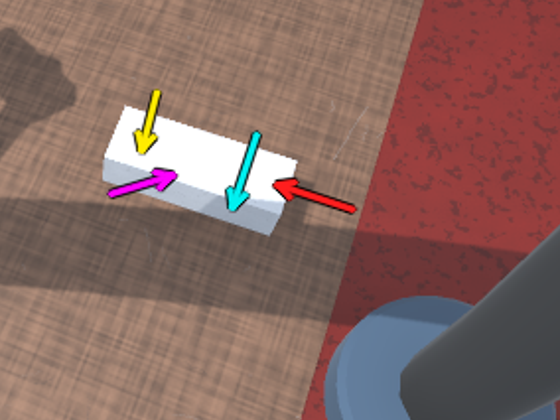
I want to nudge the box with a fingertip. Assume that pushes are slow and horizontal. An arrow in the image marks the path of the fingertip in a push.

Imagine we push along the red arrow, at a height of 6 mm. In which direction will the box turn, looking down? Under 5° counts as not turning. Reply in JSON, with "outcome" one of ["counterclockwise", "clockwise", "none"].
{"outcome": "none"}
